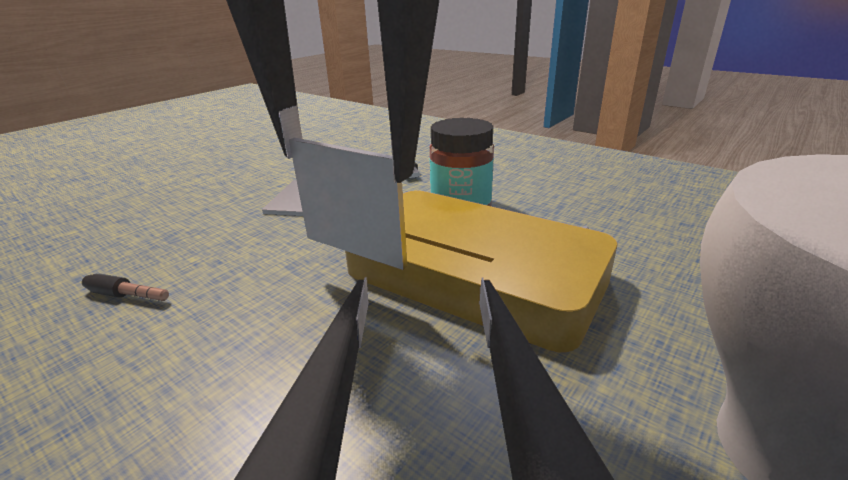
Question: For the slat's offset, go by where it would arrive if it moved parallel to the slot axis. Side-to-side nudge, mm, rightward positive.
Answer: 44 mm
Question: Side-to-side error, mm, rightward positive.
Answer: -44 mm
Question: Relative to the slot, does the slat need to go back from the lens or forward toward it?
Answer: Back from the lens, 2 mm.
